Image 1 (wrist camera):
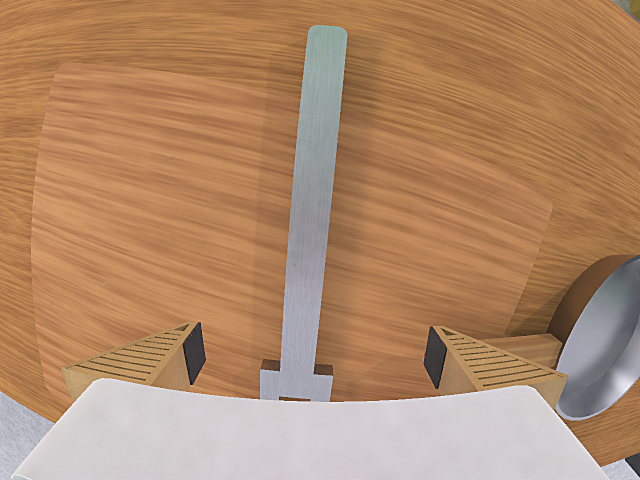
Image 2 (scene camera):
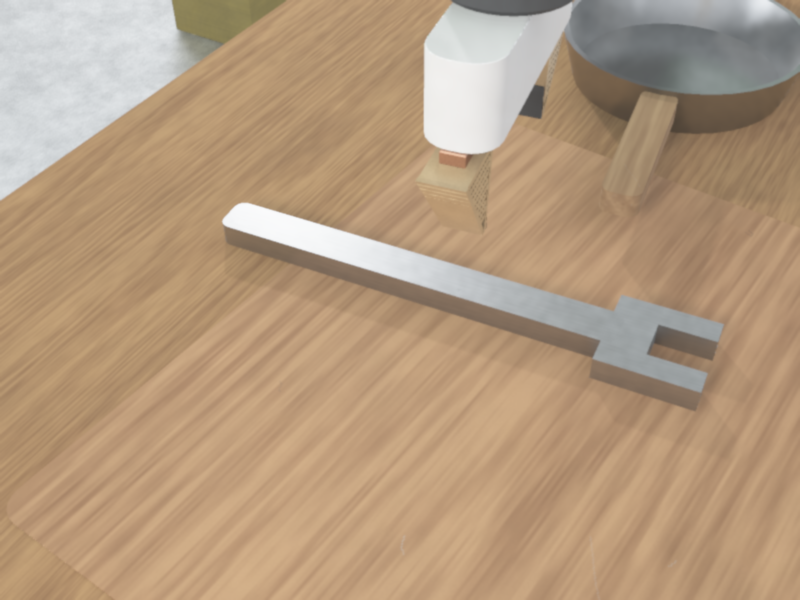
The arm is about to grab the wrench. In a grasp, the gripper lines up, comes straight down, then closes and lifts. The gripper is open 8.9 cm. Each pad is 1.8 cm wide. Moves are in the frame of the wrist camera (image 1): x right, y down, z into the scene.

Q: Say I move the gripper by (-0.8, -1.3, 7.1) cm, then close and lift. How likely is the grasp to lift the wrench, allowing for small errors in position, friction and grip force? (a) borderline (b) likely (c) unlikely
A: a

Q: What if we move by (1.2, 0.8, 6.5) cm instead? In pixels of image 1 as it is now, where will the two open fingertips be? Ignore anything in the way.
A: (261, 323) and (412, 324)

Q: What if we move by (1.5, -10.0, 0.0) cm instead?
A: (242, 93) and (457, 103)

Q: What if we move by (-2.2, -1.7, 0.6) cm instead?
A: (159, 296) and (372, 304)

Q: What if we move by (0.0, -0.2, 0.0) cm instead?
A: (203, 336) and (426, 340)
